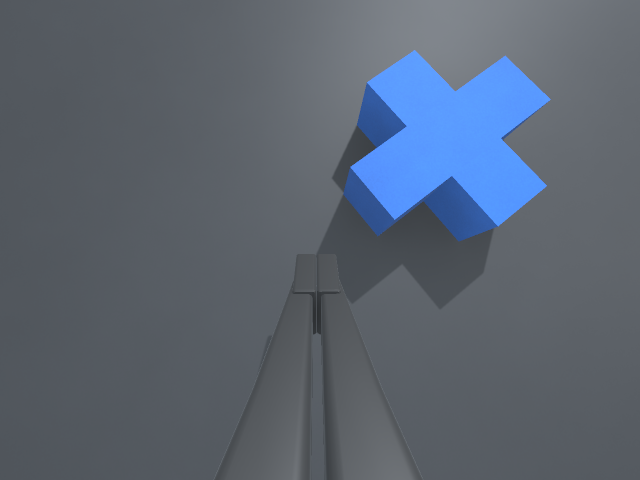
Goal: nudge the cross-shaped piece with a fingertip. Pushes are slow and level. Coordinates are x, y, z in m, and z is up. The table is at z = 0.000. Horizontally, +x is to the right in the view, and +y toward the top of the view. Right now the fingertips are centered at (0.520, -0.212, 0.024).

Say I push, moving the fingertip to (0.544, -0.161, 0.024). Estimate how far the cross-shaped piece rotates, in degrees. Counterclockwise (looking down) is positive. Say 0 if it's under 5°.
-17

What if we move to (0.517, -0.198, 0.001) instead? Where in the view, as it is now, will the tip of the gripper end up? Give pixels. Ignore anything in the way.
(309, 248)

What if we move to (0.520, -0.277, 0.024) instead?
(316, 468)

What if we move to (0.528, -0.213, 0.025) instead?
(337, 277)

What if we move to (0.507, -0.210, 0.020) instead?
(284, 270)
